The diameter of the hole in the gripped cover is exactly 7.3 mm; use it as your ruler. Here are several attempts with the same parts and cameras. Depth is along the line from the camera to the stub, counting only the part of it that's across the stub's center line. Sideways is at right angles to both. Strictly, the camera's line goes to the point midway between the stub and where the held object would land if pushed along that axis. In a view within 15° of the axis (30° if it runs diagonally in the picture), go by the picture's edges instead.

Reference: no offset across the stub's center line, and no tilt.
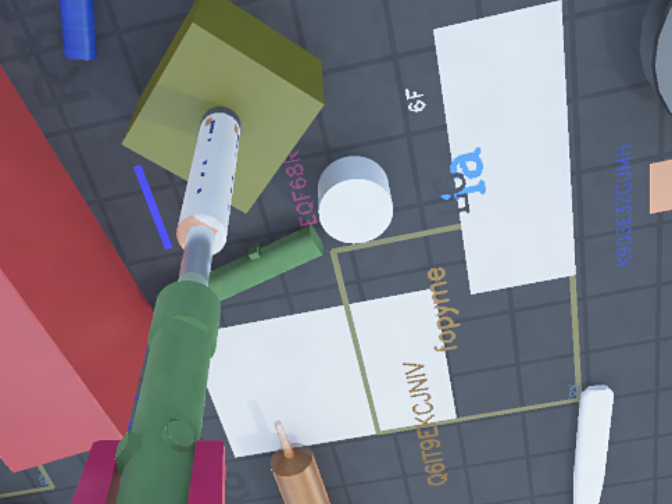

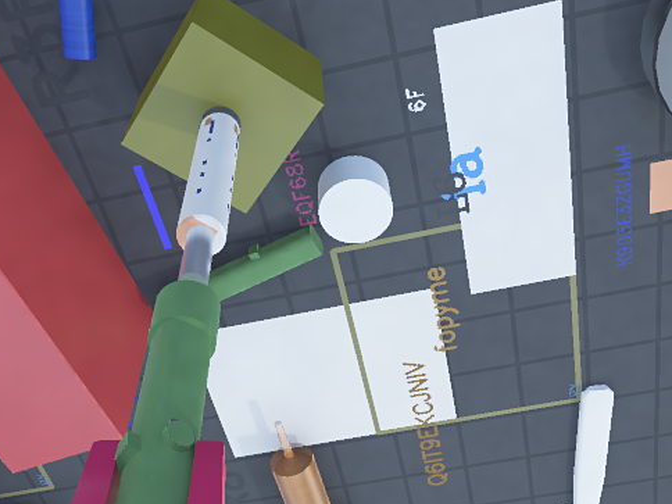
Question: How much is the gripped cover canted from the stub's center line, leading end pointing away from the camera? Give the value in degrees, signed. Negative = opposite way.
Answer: 0

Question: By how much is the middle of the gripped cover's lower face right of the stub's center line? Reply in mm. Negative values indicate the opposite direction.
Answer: 0

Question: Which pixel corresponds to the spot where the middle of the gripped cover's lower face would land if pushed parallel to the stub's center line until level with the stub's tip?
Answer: (192, 285)

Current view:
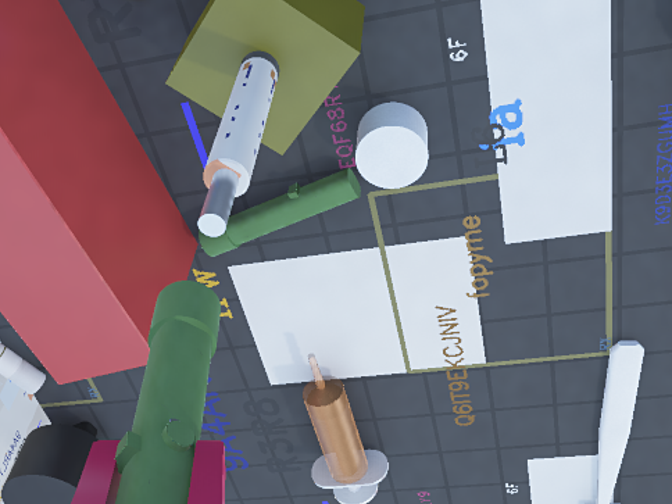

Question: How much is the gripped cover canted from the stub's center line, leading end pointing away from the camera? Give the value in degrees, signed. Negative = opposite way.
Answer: 6

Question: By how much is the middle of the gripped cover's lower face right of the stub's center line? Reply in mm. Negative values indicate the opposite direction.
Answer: 0

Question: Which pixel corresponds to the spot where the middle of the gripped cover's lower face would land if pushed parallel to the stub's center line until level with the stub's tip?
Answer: (212, 229)

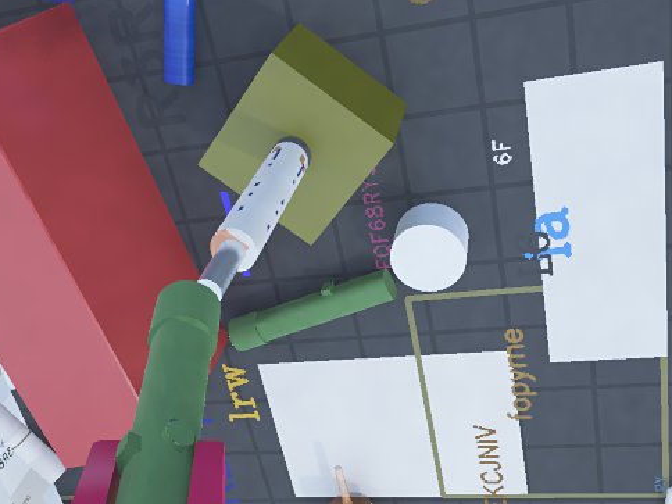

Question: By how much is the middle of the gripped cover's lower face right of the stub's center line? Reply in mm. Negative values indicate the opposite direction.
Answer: -2

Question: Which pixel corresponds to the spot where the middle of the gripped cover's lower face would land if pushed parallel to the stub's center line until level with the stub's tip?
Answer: (204, 281)

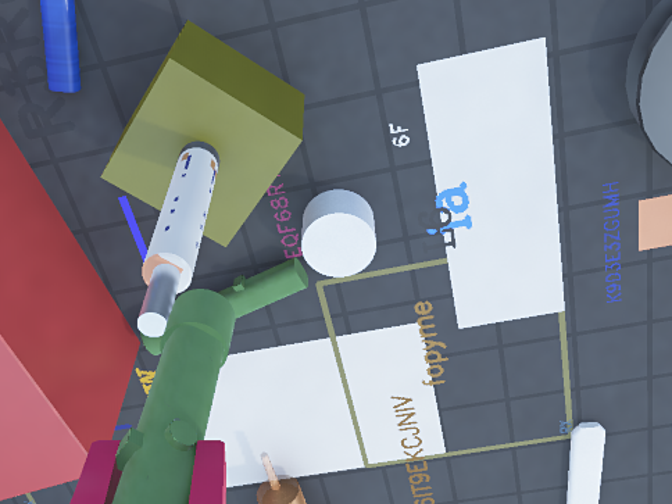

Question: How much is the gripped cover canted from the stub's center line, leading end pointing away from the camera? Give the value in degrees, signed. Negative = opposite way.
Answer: 1

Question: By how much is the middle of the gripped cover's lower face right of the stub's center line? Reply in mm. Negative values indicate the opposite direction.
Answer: 10

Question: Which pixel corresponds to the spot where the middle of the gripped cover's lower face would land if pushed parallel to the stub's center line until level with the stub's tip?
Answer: (204, 310)

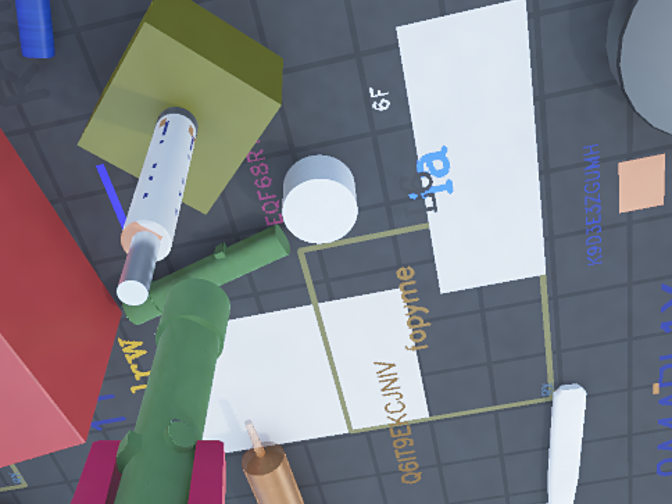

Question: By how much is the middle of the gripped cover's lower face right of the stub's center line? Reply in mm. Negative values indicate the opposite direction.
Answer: 14

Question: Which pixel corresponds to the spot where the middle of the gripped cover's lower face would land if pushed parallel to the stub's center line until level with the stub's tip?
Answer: (200, 291)

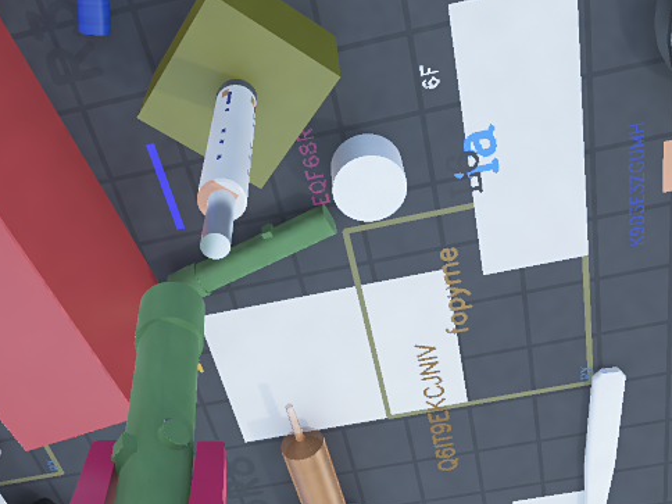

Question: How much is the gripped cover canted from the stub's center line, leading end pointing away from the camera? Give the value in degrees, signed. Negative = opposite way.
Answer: 1

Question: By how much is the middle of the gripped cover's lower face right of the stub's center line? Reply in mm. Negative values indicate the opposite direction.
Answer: -7

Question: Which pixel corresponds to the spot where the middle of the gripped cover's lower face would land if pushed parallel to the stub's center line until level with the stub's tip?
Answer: (179, 275)

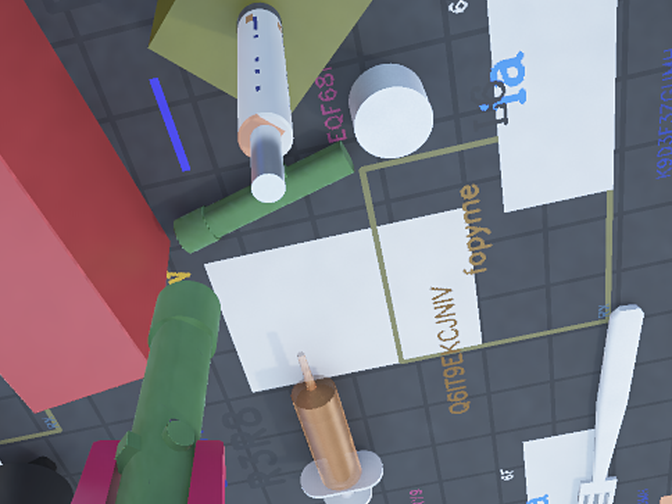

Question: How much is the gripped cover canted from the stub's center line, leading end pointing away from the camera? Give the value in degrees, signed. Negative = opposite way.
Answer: 4

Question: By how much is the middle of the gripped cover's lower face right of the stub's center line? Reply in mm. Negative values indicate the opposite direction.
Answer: -16

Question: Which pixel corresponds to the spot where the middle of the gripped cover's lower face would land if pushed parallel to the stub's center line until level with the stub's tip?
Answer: (189, 296)
